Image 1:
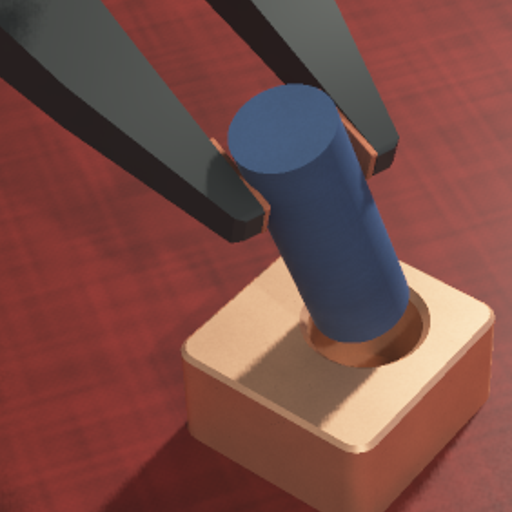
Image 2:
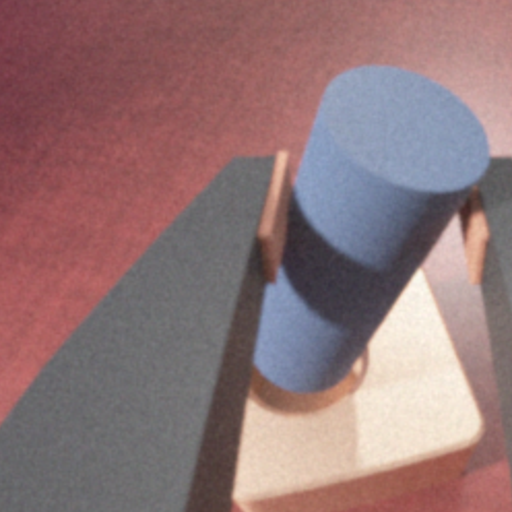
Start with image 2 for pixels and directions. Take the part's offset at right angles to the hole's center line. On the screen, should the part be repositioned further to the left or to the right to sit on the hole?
It should be repositioned further to the left.
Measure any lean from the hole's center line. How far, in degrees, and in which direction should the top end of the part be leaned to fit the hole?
17° to the left
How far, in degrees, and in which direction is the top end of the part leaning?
17° to the right
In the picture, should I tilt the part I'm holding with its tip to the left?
No
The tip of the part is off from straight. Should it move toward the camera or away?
toward
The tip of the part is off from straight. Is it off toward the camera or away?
away
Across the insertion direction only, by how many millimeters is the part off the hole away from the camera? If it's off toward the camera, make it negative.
-0.9 mm
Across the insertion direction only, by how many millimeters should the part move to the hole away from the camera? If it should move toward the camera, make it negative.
+0.9 mm
